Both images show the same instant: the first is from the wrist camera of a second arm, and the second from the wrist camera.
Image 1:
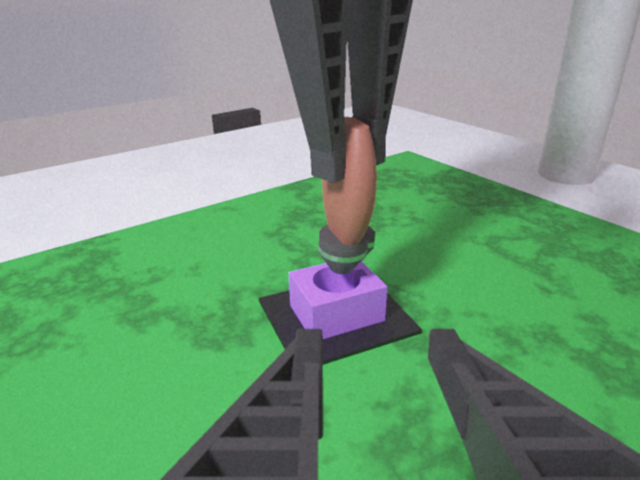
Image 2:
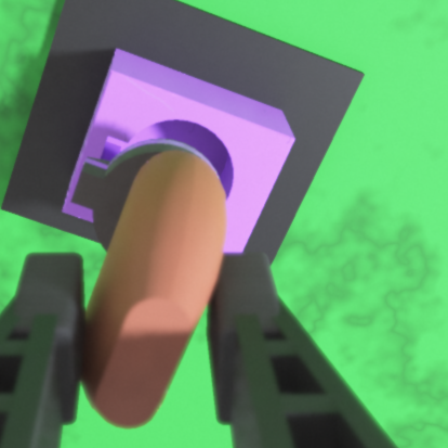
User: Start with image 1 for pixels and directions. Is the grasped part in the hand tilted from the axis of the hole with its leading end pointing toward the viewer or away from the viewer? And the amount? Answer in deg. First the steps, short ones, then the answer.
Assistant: If it were straight, the grasped part would be seen about 58° from end-on
It's seen about 57° from end-on
Its rear end leans 58 - 57 = 1° toward the viewer, so its leading end points away from the viewer
Answer: 1° away

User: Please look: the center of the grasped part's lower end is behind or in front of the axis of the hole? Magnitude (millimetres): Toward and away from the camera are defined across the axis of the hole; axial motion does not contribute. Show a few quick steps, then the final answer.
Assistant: Image 1: leading end at x=341, y=268, hole at x=336, y=278
Image 2: leading end at x=161, y=184, hole at x=175, y=176
Let g be the gap along the axis, d the offset away from image 1's camera, and s the offset to the right in image 1
s ≈ 2.5 mm
In image 1 it looks 6.3 mm out along the axis: 0.83 g + 0.56 d = 6.3
In image 2 it looks -3.3 mm across the axis (right is positive): -0.75 d - 0.66 s = -3.3
Solving: g = 6.1 mm, d = 2.2 mm
Answer: 2.2 mm behind

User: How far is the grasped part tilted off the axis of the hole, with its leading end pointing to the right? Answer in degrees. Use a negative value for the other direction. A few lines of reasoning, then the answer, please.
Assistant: Leading end at x=341, y=268
50 mm back along its center line: x=347, y=189
If it were straight, that would be at x=342, y=189
The difference has a component of 5.5 px to the right
At about 1.88 px/mm, that's 5.5 / 1.88 = 2.9 mm
Its rear end leans asin(2.9 / 50) = 3° that way, so its leading end points to the left
Answer: -3
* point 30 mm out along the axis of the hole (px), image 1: x=337, y=233
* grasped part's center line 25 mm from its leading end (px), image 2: x=157, y=219
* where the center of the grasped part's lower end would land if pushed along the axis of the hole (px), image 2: x=161, y=175
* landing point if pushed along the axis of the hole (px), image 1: x=341, y=276
